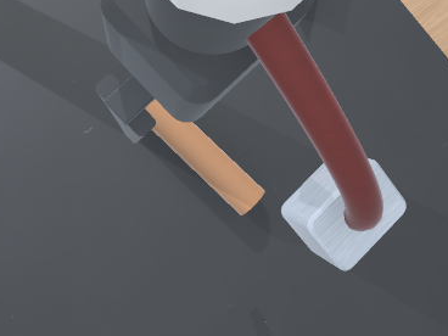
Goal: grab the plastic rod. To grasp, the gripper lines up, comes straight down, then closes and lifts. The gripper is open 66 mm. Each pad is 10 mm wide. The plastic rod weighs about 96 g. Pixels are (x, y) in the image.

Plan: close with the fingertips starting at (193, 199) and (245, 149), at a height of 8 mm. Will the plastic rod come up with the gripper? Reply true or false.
true
